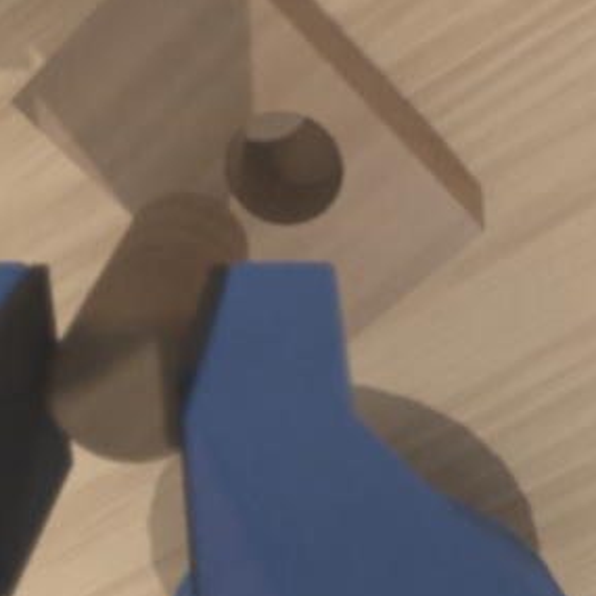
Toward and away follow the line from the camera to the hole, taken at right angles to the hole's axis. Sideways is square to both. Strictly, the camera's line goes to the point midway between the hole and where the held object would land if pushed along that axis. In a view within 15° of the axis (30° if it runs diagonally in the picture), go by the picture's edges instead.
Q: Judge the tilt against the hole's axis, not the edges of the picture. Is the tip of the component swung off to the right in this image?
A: No.
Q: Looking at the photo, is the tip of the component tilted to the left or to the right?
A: To the left.
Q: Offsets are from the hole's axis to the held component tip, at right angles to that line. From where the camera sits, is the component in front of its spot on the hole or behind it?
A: behind
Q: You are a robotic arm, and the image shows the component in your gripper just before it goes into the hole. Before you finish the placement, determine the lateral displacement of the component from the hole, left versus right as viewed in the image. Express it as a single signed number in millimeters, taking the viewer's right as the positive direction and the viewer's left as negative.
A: -6.0 mm
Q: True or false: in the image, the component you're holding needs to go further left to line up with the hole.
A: False
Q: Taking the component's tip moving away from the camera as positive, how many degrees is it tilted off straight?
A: 4°
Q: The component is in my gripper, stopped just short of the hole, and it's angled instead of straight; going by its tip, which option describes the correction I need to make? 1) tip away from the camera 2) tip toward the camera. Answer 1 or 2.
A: 2
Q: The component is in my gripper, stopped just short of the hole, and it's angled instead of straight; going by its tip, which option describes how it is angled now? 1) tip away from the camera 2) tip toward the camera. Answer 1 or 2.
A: 1
